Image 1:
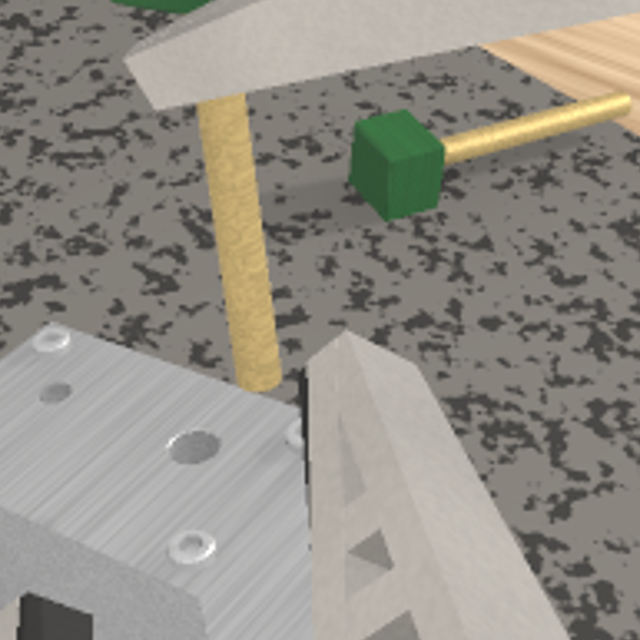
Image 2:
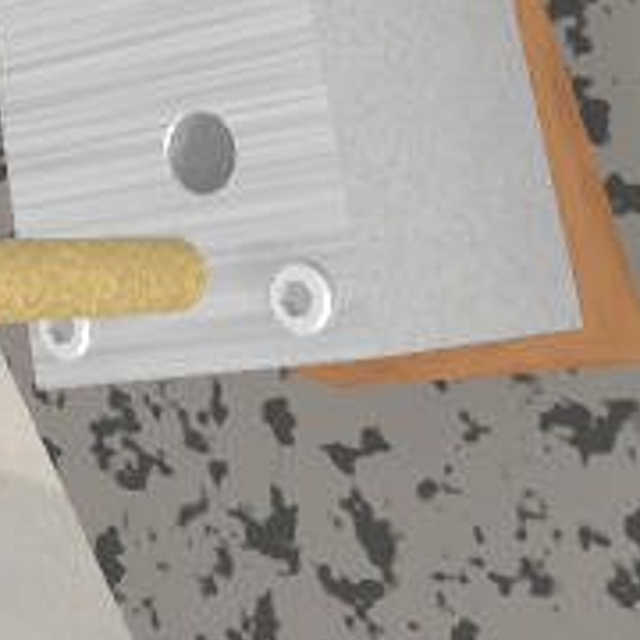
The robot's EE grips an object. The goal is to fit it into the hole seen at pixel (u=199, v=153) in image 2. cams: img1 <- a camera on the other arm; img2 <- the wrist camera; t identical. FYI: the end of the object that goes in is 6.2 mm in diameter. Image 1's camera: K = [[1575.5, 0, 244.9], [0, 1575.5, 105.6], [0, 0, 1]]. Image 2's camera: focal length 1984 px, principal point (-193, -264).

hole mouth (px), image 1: (194, 446)
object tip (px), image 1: (259, 381)
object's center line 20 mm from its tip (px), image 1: (241, 253)
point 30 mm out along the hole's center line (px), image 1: (161, 268)
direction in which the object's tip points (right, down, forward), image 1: [0.12, 0.91, 0.40]
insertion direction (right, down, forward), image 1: [0.13, 0.89, 0.44]
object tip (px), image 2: (177, 273)
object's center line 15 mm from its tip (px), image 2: (74, 277)
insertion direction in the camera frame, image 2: [0.71, 0.14, 0.69]
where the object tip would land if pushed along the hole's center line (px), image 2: (257, 267)
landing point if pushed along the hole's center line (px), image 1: (270, 452)
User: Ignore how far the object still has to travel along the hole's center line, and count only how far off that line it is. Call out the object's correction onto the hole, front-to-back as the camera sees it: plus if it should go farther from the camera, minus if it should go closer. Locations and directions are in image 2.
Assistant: +5 mm
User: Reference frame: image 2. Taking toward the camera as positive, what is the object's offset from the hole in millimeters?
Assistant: 5 mm
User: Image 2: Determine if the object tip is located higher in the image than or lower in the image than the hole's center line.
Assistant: lower
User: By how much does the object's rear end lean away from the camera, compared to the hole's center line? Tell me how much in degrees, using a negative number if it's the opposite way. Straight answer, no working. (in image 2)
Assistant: -2.4
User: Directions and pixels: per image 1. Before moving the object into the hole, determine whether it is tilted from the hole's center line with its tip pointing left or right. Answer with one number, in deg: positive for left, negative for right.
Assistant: 1.1
